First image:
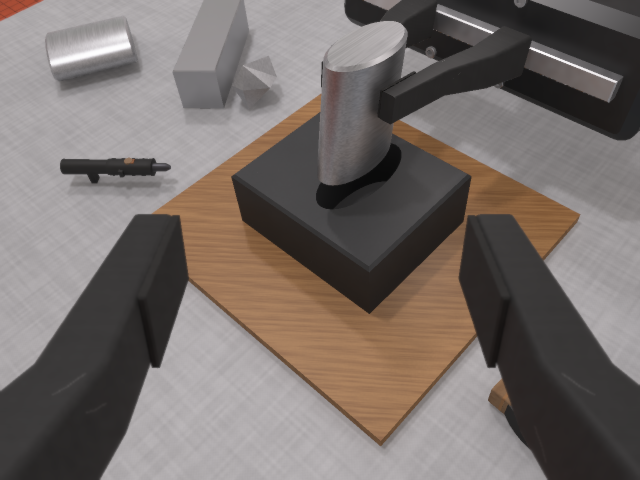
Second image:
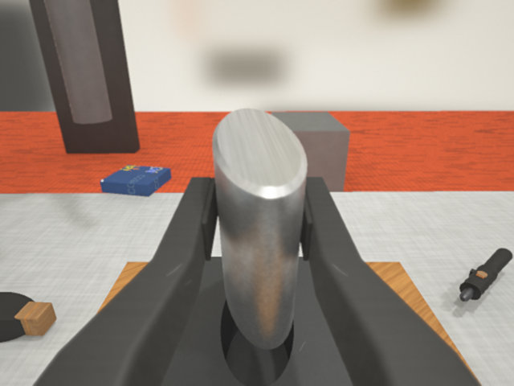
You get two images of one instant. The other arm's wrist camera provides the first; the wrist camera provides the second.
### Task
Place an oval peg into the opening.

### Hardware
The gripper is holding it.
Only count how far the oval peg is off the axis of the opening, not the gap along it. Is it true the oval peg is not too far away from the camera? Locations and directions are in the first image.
Yes
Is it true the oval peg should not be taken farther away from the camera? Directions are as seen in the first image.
No
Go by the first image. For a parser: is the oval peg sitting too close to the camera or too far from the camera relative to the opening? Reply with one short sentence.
It is too close to the camera.
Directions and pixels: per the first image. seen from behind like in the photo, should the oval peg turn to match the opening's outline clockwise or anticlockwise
clockwise
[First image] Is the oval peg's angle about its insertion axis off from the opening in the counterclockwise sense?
Yes.
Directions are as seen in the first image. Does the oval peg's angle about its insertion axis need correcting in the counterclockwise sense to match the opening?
No.
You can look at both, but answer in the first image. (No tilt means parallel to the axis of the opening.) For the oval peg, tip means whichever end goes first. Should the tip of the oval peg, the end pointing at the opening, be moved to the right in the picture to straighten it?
Yes
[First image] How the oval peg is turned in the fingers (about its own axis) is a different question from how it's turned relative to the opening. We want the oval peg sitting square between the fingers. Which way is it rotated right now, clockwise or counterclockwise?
Right now it's rotated counterclockwise, by 8.9°.
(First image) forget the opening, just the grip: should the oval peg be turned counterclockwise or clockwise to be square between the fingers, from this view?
clockwise
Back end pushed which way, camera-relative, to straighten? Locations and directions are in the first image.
Toward the camera.
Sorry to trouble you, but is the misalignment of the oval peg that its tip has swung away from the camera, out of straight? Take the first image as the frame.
No
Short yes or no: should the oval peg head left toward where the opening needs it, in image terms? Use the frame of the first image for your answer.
No
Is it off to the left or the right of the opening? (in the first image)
left
